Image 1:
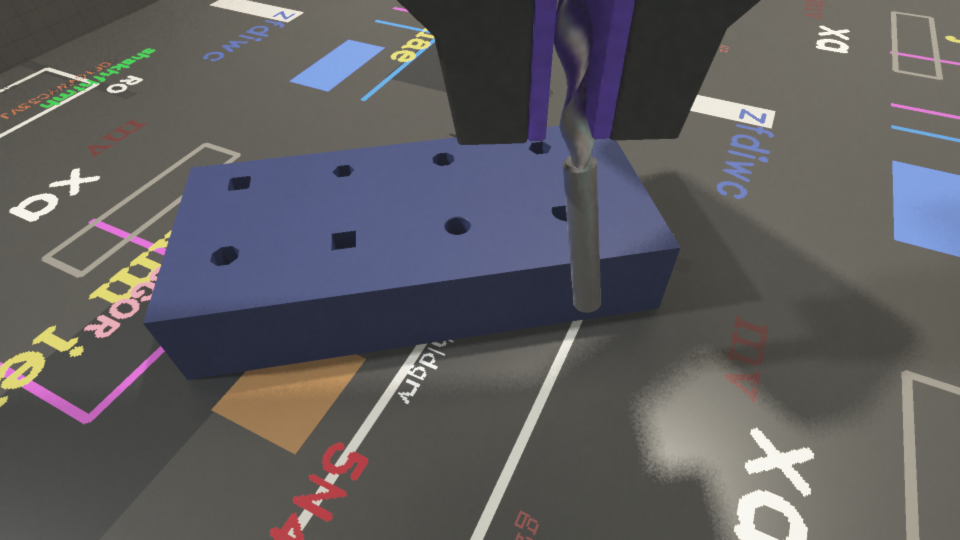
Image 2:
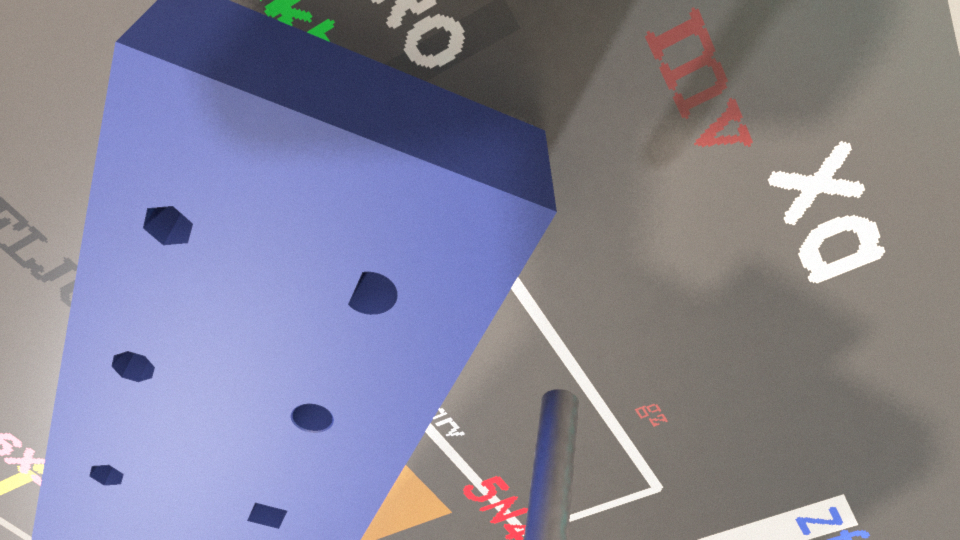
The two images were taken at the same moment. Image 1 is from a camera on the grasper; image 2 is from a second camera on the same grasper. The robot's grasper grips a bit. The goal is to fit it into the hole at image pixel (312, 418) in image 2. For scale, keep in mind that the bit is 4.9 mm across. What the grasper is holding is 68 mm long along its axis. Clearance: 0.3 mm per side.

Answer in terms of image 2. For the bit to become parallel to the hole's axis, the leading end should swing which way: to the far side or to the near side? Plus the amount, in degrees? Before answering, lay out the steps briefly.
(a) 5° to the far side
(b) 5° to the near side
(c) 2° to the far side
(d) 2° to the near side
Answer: Leading end at (560,398)
10 mm back along its center line: (553,462)
If it were straight, that would be at (567,459)
The difference has a component of 4.8 px to the far side
At about 5.46 px/mm, that's 4.8 / 5.46 = 0.9 mm
Its rear end leans asin(0.9 / 10) = 5° that way, so its leading end points to the near side
=> a
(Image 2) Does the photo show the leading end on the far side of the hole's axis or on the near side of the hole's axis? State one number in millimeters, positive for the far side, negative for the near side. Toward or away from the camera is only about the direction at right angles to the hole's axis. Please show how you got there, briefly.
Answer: Image 2: leading end at (560,398), hole at (312,418)
Image 1: leading end at (587,304), hole at (457,225)
Let g be the gap along the axis, d the offset away from image 2's camera, and s the offset to the right in image 2
s ≈ 33.3 mm
In image 2 it looks -8.4 mm out along the axis: 0.75 g + 0.64 d - 0.13 s = -8.4
In image 1 it looks -15.8 mm out along the axis: 0.74 g - 0.29 d - 0.61 s = -15.8
Solving: g = 2.5 mm, d = -9.3 mm
=> -9.3
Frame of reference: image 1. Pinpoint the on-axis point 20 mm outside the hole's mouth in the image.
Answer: (452,147)
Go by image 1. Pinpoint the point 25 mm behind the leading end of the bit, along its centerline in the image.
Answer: (581,191)
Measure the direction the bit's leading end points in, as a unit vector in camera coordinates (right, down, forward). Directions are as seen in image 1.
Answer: [0.17, 0.73, 0.66]
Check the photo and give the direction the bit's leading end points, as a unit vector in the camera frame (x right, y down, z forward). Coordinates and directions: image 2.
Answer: [0.16, -0.65, 0.74]
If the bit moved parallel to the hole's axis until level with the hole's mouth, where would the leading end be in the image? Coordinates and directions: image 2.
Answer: (558,384)
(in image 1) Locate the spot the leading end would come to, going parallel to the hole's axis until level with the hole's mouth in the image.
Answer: (585,313)
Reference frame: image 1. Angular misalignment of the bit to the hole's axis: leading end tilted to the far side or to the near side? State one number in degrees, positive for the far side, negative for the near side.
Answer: -4
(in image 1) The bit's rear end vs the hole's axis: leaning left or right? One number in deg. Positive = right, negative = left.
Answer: -9
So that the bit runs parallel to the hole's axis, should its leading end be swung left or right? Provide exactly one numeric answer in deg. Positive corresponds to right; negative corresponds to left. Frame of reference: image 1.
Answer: -9
